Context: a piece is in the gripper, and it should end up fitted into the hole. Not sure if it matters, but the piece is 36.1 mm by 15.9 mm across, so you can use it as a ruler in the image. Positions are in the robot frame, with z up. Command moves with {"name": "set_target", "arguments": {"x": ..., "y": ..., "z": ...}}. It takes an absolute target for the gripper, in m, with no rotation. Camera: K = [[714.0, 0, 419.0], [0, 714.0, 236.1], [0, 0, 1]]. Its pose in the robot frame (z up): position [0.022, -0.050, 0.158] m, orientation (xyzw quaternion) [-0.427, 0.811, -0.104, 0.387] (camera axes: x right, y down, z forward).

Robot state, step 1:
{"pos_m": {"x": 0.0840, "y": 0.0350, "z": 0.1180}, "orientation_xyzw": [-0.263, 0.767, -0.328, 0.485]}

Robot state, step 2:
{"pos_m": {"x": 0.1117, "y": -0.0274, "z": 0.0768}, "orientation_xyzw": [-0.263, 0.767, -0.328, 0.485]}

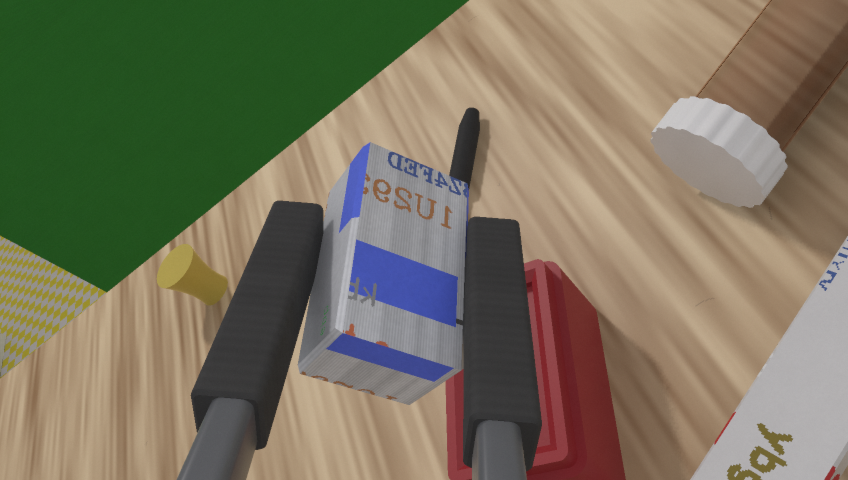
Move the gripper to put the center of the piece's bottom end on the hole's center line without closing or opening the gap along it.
{"name": "set_target", "arguments": {"x": 0.1212, "y": -0.0202, "z": 0.0768}}
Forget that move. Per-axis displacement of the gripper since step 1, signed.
{"x": 0.0277, "y": -0.0624, "z": -0.0412}
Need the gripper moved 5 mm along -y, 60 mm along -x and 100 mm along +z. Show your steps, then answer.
Now at {"x": 0.1117, "y": -0.0274, "z": 0.0768}
Move by {"x": -0.0600, "y": -0.0050, "z": 0.1000}
x: 0.1117 - 0.0600 = 0.0517
y: -0.0274 - 0.0050 = -0.0324
z: 0.0768 + 0.1000 = 0.1768
=> {"name": "set_target", "arguments": {"x": 0.0517, "y": -0.0324, "z": 0.1768}}
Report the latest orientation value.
[-0.263, 0.767, -0.328, 0.485]
